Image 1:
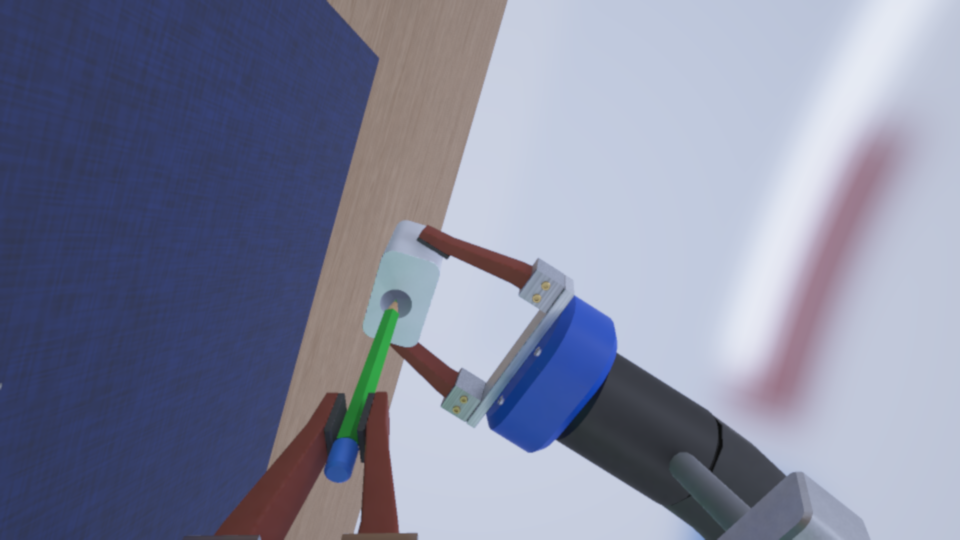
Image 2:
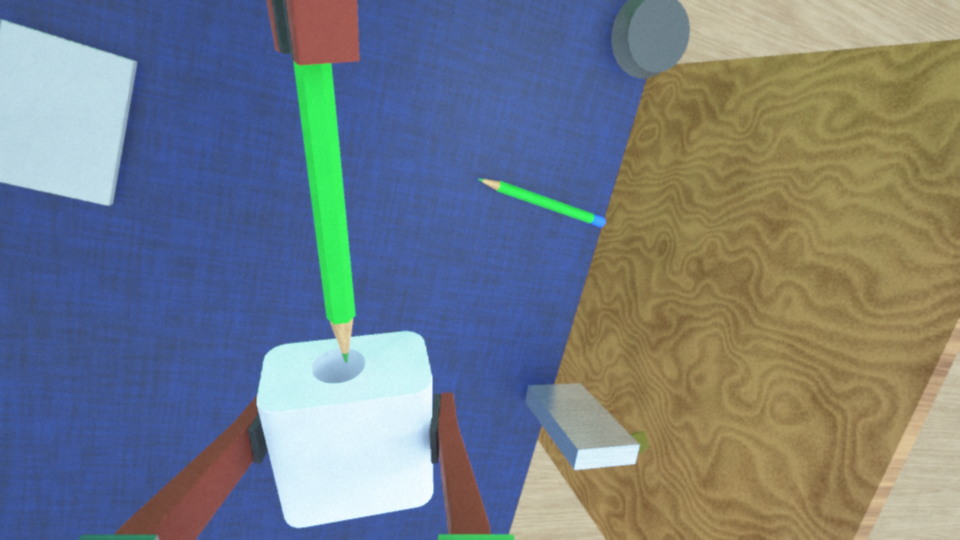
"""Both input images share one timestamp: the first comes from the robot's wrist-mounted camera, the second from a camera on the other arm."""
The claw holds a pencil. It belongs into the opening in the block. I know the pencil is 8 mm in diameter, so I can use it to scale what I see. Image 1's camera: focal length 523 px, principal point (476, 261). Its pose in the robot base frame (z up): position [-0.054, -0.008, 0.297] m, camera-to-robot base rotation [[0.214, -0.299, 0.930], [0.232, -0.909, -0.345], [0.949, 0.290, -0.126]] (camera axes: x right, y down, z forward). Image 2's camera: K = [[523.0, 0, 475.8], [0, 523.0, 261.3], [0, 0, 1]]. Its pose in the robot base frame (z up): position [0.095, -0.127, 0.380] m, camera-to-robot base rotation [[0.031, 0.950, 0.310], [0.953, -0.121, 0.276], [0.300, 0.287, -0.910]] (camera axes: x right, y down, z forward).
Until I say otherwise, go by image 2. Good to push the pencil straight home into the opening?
Yes. It's lined up and straight, so push it straight in.
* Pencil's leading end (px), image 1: (396, 300)
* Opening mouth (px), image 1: (396, 304)
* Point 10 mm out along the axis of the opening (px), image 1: (393, 313)
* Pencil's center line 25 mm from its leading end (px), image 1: (388, 323)
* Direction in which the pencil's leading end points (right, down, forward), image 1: [0.00, -0.35, 0.94]
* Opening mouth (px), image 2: (338, 365)
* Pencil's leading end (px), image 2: (346, 361)
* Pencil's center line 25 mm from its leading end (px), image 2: (338, 293)
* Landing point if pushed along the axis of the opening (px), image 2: (346, 363)
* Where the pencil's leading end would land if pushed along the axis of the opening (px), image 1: (396, 299)
